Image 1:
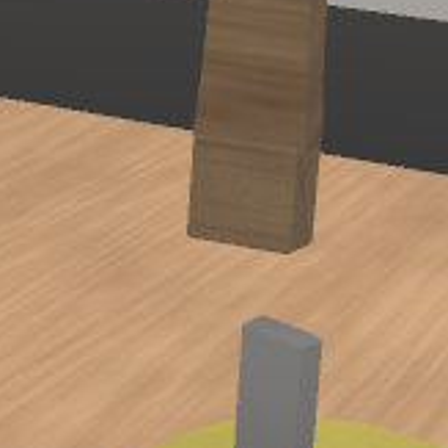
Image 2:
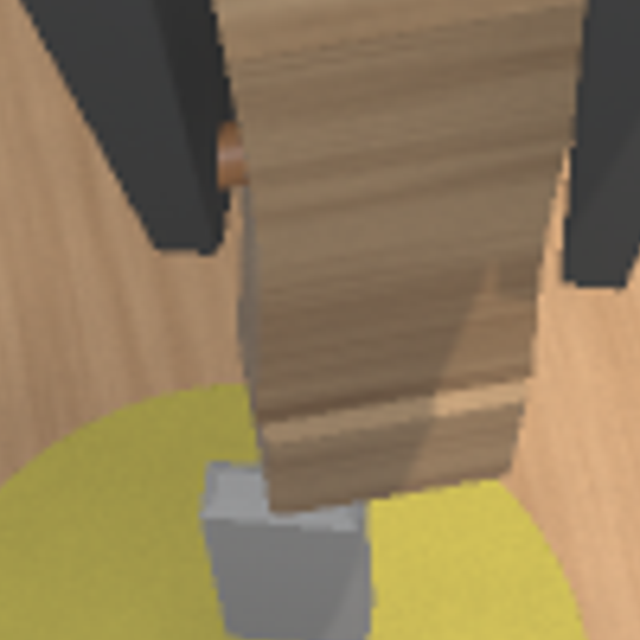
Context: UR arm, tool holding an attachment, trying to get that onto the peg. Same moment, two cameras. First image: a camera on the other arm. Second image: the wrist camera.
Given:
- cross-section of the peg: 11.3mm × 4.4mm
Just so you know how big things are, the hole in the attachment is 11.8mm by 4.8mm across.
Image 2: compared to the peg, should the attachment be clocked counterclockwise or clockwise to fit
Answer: clockwise
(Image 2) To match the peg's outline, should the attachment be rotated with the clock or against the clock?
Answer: with
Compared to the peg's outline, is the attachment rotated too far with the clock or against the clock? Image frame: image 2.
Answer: against
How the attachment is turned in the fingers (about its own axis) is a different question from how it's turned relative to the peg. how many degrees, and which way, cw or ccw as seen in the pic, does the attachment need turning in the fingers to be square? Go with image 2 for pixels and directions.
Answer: 17° cw
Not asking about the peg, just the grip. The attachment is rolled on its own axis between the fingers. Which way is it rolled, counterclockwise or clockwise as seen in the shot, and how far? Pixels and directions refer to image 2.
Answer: Counterclockwise, 17°
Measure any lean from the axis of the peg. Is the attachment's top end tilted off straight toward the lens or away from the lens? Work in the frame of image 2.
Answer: Toward the lens, 5 degrees.
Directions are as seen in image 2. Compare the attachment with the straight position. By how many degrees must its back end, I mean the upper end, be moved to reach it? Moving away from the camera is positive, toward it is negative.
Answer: +5°
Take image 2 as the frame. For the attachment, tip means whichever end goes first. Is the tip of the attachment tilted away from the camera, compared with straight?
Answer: Yes
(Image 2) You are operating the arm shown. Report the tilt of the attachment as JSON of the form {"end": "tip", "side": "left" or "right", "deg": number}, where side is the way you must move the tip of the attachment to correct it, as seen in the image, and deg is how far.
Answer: {"end": "tip", "side": "right", "deg": 2}
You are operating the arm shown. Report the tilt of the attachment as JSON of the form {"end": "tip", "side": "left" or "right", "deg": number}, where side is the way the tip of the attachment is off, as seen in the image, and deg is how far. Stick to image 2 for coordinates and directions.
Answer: {"end": "tip", "side": "left", "deg": 2}
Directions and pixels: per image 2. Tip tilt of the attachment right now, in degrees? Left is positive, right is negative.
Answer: +2°
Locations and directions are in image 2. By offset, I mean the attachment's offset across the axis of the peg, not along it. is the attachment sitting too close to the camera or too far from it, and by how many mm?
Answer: too close to the camera, 1.4 mm
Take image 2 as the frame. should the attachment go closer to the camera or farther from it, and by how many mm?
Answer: farther from the camera, 1.4 mm
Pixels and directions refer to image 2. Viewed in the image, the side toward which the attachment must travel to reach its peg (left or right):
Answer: Left
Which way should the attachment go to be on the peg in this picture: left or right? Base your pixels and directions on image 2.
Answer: left
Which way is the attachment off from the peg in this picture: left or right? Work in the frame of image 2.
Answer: right
